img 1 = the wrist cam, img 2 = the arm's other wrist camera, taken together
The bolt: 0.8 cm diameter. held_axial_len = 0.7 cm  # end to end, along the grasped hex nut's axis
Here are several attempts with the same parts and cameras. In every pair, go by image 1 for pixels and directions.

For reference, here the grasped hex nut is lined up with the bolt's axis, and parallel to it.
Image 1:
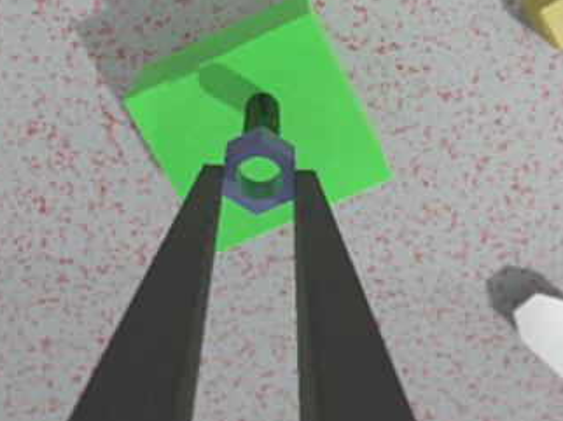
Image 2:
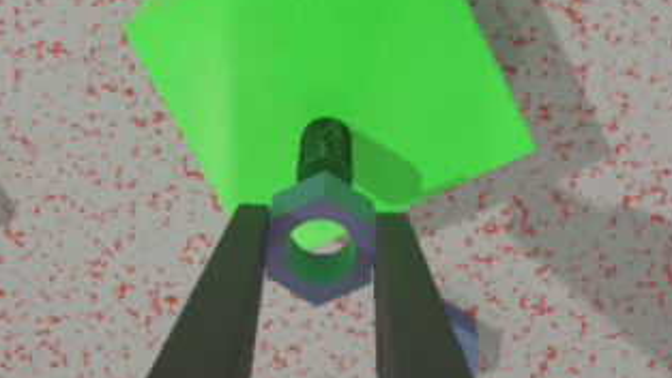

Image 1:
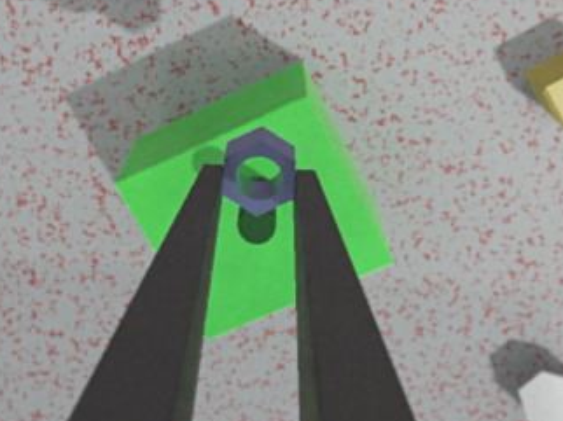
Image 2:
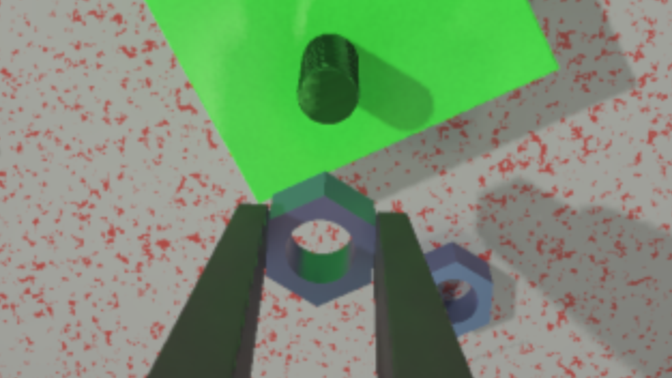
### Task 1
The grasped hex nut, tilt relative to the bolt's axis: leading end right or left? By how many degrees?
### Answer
0.0°

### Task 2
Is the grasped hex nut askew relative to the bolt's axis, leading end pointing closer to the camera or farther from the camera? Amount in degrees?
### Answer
0.0°

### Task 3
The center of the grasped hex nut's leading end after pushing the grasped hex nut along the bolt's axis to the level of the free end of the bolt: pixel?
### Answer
(260, 154)

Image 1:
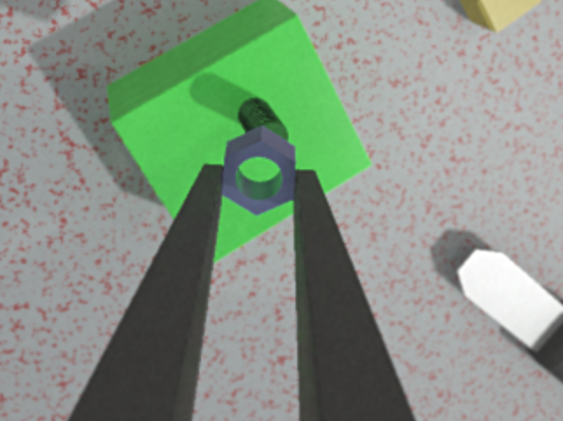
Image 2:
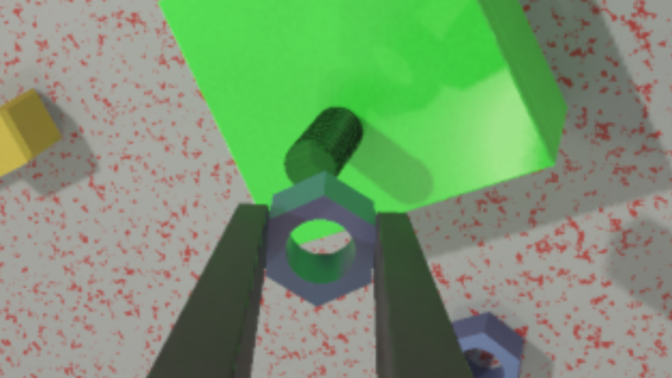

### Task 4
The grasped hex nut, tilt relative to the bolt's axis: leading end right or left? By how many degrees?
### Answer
16.8° right

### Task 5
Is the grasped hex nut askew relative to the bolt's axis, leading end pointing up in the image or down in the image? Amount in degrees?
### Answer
0.1° up

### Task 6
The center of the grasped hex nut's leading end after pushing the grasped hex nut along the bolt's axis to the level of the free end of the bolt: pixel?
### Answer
(245, 135)

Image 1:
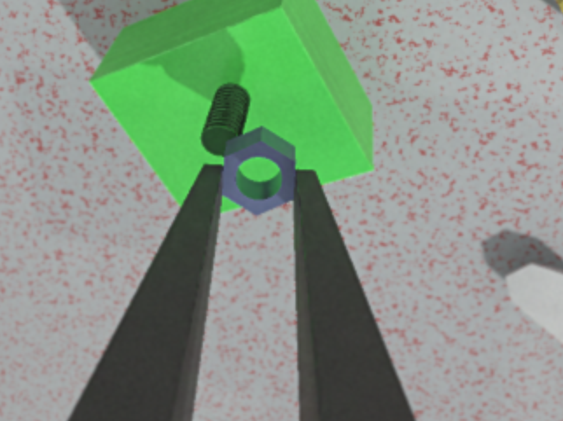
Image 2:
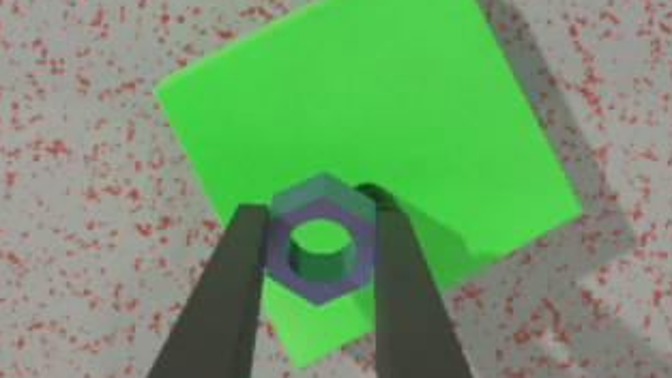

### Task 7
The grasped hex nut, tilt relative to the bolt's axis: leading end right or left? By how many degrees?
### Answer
3.2° left

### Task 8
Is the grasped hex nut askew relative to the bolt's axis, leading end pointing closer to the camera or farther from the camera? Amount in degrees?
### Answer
16.4° farther

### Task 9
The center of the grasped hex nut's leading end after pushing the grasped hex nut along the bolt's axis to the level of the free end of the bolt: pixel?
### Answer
(261, 153)
